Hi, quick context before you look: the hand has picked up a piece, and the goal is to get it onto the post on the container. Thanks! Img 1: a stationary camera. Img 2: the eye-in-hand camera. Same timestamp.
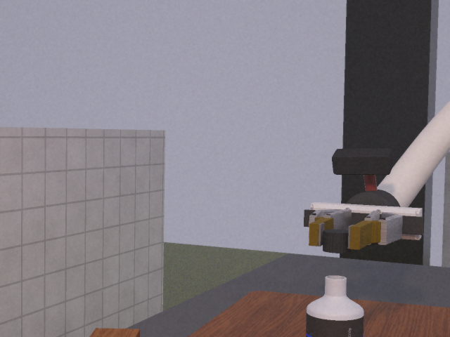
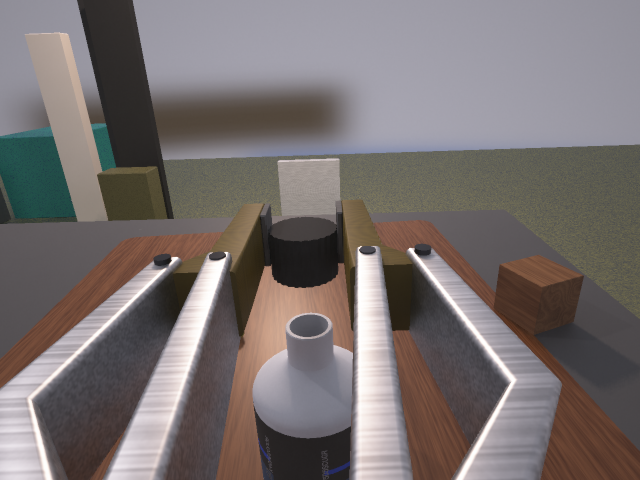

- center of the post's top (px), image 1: [335, 277]
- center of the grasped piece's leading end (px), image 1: [336, 250]
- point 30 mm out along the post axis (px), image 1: [336, 246]
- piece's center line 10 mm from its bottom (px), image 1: [336, 240]
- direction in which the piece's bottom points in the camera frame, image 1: [-0.01, 1.00, 0.06]
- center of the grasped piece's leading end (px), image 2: [305, 271]
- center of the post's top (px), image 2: [308, 325]
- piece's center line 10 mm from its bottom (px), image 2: [304, 249]
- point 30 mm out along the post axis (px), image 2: [304, 261]
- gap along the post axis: 25.4 mm
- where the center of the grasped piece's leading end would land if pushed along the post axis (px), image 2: [308, 325]
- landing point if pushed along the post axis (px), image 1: [335, 277]
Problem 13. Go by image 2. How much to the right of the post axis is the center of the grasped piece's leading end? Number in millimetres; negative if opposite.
-0.1
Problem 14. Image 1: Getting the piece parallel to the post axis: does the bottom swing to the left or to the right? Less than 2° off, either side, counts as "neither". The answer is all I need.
neither
